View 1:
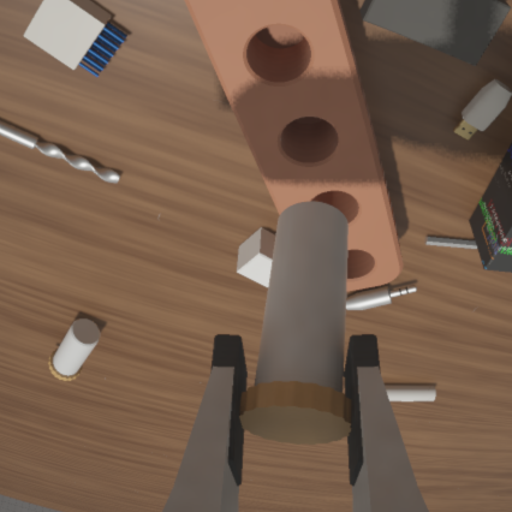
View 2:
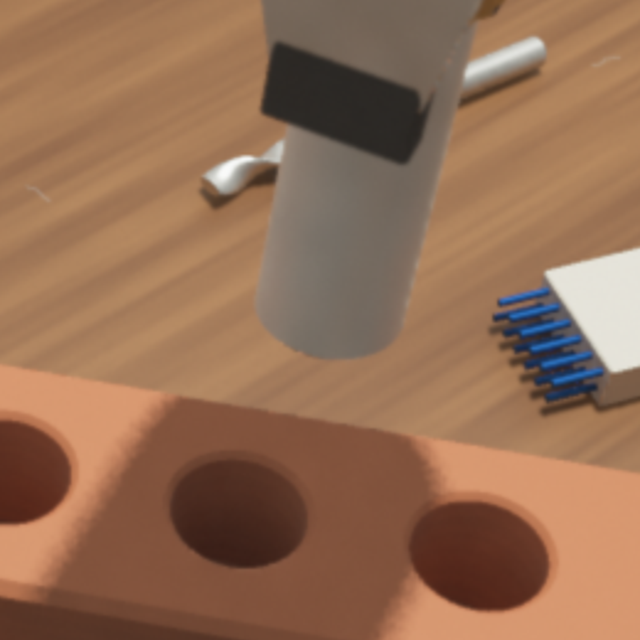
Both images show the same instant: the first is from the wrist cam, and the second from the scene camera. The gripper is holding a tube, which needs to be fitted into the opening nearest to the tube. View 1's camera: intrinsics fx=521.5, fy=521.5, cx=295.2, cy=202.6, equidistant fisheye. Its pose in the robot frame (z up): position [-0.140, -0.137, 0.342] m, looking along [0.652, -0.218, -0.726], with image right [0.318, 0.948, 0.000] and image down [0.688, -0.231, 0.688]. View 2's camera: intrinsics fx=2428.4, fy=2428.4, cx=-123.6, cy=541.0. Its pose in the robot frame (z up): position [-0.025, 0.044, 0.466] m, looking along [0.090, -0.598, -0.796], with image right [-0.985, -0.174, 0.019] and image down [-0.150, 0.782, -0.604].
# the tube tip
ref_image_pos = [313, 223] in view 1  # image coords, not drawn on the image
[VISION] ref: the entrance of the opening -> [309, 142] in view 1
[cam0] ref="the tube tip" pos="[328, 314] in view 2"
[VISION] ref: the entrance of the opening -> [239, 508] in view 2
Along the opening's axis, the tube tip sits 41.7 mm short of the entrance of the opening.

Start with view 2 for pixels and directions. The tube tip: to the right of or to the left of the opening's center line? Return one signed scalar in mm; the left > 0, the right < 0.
-5.3

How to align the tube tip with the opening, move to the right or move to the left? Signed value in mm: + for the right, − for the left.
-5.3

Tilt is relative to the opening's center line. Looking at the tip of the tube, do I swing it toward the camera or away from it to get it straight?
Away

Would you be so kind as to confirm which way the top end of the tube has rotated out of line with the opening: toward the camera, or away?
Away

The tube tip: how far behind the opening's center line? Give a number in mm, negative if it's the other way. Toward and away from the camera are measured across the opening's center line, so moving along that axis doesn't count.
-1.3

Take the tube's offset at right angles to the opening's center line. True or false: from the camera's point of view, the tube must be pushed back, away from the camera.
True

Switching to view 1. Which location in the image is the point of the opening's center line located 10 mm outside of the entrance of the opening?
[310, 161]

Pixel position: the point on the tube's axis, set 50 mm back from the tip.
[296, 408]

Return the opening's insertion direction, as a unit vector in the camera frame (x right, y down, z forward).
[0.00, -0.69, 0.73]

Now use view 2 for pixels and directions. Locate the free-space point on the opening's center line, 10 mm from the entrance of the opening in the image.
[250, 462]

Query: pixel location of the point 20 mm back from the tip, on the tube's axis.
[356, 185]

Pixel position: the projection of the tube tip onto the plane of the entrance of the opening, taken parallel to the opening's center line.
[276, 524]

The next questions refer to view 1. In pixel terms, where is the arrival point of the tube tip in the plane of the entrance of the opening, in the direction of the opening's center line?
[309, 128]

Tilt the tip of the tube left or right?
Left

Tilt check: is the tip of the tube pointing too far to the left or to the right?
right
